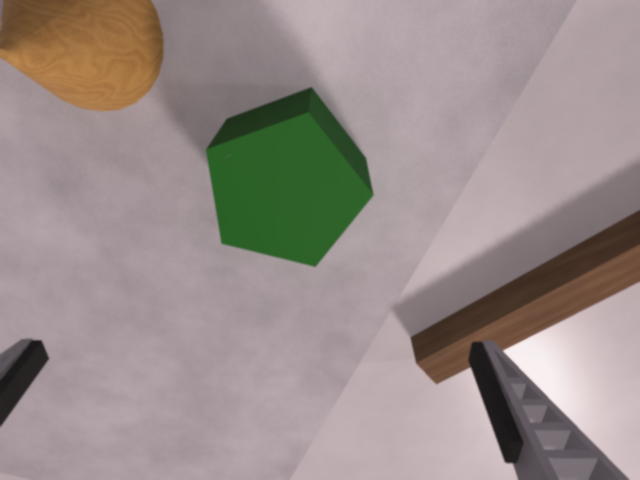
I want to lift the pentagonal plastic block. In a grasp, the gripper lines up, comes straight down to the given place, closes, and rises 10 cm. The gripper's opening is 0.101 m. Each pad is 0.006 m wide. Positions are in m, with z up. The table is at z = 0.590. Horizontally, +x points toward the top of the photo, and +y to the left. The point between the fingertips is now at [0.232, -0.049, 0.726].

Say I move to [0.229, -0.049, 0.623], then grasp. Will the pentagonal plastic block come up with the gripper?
Yes.

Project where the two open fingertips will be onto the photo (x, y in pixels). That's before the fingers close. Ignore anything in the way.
[171, 185] and [404, 185]

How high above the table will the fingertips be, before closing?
0.033 m
